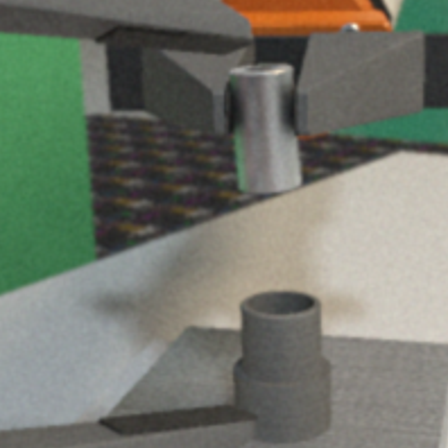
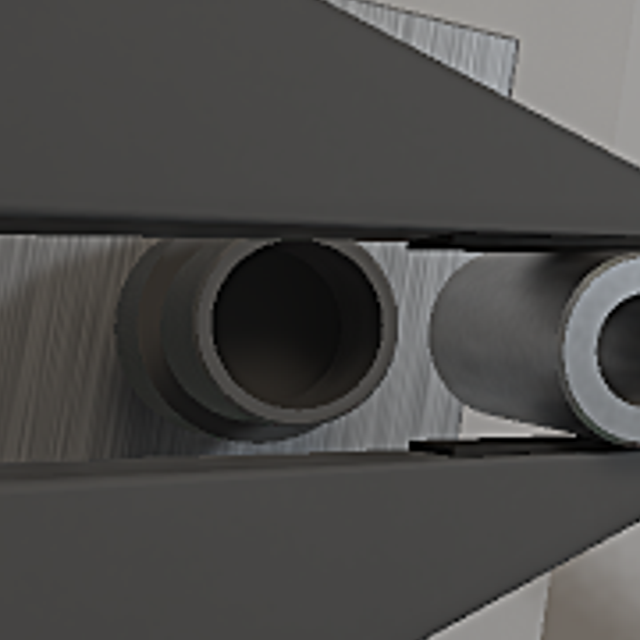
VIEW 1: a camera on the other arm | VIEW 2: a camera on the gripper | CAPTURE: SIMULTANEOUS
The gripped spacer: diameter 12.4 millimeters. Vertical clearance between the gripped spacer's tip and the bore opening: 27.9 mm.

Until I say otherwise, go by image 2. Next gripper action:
Swing the gripped spacer's rear end 3° up in the image and 2° towards the camera, pivoting on its tip. Move the gripped spacer 1.4 mm up in the image and 8.5 mm towards the camera. Then slide it straight in.
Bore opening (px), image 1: (280, 302)
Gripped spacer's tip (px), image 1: (269, 185)
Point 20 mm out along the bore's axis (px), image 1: (279, 212)
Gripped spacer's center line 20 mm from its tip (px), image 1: (261, 84)
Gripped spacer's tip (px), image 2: (508, 333)
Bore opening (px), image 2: (299, 324)
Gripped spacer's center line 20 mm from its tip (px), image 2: (627, 347)
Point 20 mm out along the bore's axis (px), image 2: (364, 321)
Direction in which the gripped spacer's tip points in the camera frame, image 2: [-0.51, -0.05, 0.86]
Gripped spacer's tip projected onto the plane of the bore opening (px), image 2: (398, 336)
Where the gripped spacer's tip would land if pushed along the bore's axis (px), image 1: (273, 316)
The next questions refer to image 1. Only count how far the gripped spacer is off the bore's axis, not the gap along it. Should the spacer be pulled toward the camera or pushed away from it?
pushed
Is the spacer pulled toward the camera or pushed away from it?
pulled
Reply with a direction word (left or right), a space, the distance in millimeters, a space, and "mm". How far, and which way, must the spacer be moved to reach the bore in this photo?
right 1.7 mm
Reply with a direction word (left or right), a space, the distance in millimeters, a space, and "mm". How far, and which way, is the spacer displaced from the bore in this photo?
left 1.7 mm
